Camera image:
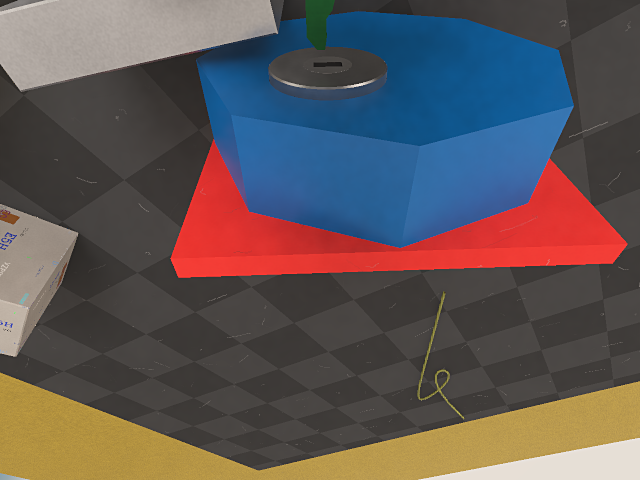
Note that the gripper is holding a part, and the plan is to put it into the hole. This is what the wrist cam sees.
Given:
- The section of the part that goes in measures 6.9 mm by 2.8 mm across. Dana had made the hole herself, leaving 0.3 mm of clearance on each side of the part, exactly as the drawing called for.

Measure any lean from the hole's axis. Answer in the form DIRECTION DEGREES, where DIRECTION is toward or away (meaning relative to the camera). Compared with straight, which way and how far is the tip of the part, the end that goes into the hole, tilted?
away 11.2

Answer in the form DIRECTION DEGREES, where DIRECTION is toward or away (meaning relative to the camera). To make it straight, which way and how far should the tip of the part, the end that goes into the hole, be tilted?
toward 11.2

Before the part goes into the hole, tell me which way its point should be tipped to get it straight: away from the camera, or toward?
Toward

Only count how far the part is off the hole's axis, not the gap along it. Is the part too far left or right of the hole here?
left

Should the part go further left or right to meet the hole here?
right

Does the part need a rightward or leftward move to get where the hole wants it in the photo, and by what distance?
Rightward, 1.7 mm

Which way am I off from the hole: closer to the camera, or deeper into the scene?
Closer to the camera.
